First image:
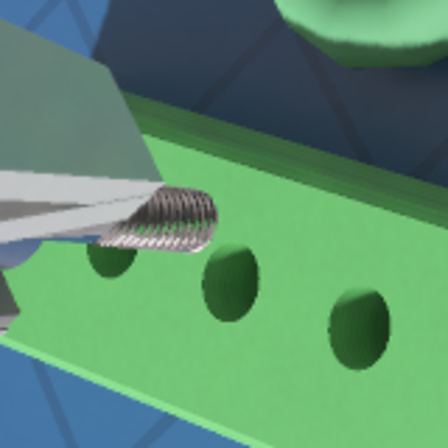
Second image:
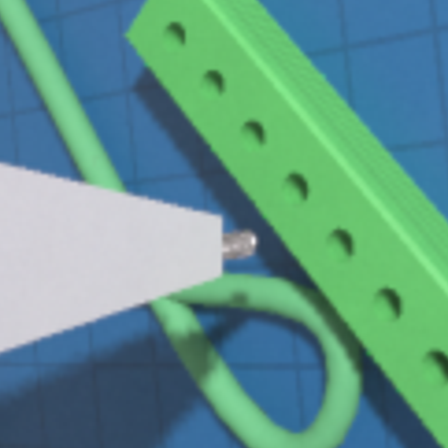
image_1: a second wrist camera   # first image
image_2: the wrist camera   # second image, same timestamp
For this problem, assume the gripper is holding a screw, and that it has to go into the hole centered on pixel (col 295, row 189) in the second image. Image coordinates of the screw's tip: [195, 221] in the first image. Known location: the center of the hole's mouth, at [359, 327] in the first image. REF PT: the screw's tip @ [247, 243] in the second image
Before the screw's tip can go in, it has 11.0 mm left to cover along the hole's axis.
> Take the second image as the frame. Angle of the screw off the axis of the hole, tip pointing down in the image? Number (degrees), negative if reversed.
2

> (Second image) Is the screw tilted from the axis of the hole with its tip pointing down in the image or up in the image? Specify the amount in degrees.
Down, 2°
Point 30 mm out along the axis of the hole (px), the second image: [144, 207]
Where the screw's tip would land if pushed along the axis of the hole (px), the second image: [296, 234]
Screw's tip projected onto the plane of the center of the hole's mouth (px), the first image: [322, 230]
